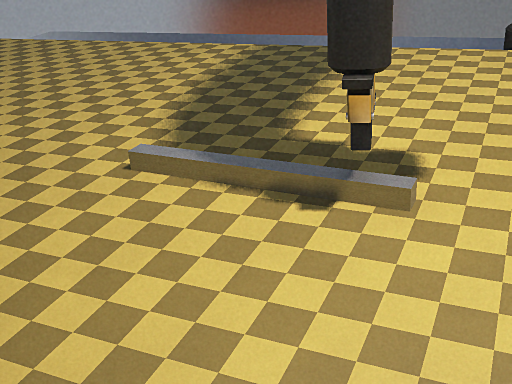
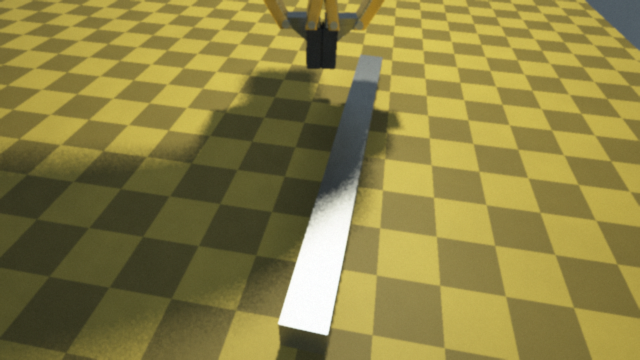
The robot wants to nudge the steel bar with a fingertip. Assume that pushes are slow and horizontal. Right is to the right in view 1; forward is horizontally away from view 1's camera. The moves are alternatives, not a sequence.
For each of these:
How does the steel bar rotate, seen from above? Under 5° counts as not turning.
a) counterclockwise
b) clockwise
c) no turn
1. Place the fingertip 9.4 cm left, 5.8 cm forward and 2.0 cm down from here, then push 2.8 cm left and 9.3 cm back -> a
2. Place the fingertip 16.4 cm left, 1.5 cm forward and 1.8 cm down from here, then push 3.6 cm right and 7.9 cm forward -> b
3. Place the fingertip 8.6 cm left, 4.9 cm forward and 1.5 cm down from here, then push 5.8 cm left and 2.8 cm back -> a
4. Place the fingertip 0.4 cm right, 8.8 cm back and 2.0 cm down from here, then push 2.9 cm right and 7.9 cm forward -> a
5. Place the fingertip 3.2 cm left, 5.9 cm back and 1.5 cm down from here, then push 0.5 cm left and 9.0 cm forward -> a
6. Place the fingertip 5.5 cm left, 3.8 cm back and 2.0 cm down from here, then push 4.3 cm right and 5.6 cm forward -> a
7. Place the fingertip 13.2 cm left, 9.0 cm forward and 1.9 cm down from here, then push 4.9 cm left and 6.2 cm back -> a
